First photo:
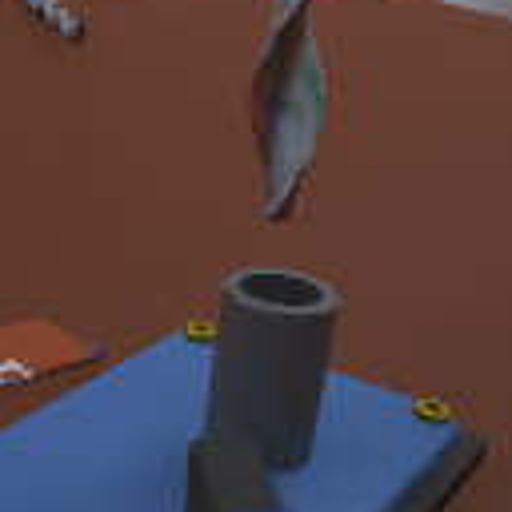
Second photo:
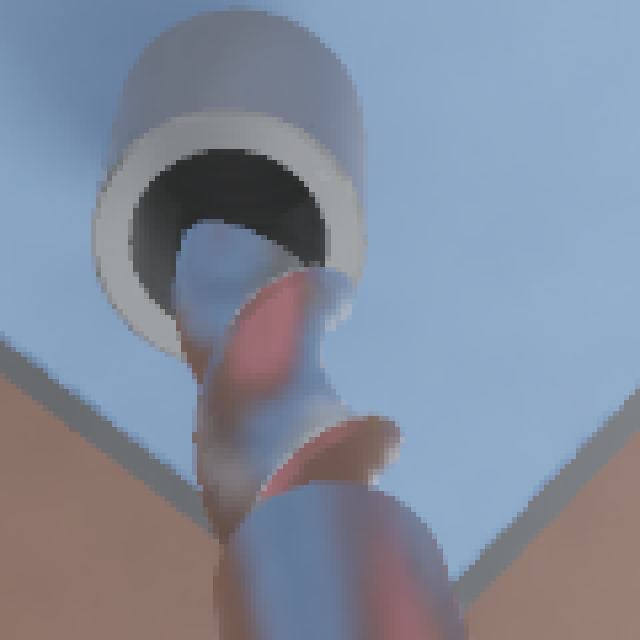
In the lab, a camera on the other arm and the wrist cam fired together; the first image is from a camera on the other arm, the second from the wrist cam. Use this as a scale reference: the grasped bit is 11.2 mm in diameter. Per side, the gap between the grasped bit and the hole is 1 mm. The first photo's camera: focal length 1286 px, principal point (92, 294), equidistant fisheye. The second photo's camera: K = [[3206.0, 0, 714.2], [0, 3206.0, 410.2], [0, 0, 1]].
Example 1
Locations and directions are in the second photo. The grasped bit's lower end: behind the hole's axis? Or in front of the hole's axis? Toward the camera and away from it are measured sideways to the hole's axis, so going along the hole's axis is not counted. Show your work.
The second photo: leading end at (259, 278), hole at (228, 243)
The first photo: leading end at (279, 214), hole at (281, 289)
Let g be the gap along the axis, d the offset away from the second photo's camera, and s the offset to the right in the second photo
s ≈ 2.2 mm
In the second photo it looks 2.0 mm out along the axis: 0.32 g + 0.95 d - 0.02 s = 2.0
In the first photo it looks 11.1 mm out along the axis: 0.94 g + 0.07 d + 0.34 s = 11.1
Solving: g = 11.1 mm, d = -1.6 mm
Answer: in front
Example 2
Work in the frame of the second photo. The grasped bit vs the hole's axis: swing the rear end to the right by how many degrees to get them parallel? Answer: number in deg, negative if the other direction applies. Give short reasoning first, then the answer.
Leading end at (259, 278)
50 mm back along its center line: (324, 559)
If it were straight, that would be at (235, 611)
The difference has a component of 83.0 px to the right
At about 20.67 px/mm, that's 83.0 / 20.67 = 4.0 mm
Its rear end leans asin(4.0 / 50) = 5° that way, so its leading end points to the left
Answer: -5
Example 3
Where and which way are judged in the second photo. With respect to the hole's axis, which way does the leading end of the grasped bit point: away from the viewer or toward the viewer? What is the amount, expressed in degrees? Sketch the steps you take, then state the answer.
If it were straight, the grasped bit would be seen about 19° from end-on
It's seen about 16° from end-on
Its rear end leans 19 - 16 = 3° toward the viewer, so its leading end points away from the viewer
Answer: away, 3 degrees
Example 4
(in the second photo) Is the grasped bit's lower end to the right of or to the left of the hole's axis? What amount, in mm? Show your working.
Leading end at (259, 278), hole at (228, 243)
Gap along the axis ≈ 11.2 mm
Pushed straight in, it lands at (263, 224)
Its miss has a component of 32.9 px to the right
Scale that way ≈ 15.21 px/mm
Offset = 32.9 / 15.21 = 2.2 mm
Answer: right, 2.2 mm
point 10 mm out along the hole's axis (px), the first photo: (290, 227)
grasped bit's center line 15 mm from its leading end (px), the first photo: (286, 116)
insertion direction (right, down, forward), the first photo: [-0.09, 0.92, 0.37]
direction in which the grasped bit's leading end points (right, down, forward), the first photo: [-0.03, 0.95, 0.30]
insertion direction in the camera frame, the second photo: [-0.11, -0.36, 0.93]
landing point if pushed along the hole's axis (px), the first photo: (269, 283)
